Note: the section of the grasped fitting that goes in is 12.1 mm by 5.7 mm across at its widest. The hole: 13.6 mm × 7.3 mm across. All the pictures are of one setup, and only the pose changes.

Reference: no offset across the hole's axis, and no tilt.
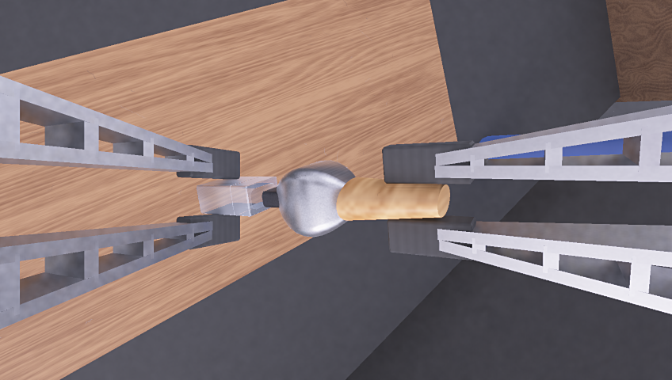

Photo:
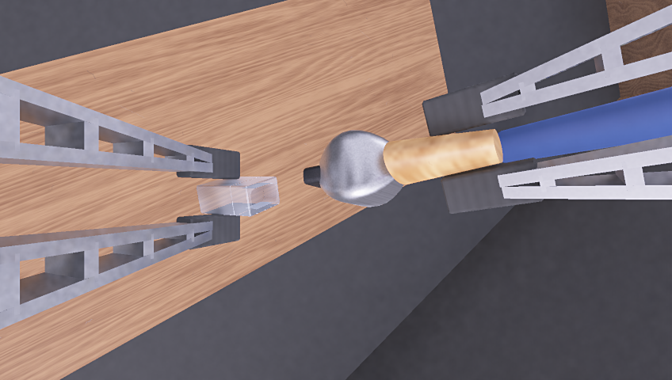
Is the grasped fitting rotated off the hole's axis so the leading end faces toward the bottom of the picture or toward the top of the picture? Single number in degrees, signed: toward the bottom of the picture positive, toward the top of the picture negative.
8
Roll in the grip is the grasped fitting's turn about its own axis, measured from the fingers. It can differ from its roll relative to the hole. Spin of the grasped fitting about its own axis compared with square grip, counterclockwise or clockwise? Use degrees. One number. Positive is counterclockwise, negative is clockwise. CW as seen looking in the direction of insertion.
-21
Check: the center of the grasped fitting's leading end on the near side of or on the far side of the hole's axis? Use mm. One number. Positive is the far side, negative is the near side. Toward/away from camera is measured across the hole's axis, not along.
4.4

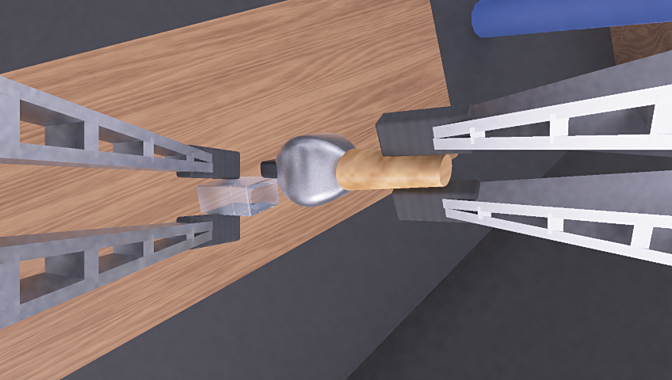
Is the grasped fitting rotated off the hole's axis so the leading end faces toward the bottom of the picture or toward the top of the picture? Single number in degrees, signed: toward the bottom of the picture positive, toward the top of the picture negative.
-2
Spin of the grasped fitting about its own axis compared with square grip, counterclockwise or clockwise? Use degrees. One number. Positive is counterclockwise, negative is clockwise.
-23
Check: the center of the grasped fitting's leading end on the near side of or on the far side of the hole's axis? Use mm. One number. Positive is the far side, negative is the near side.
-1.9
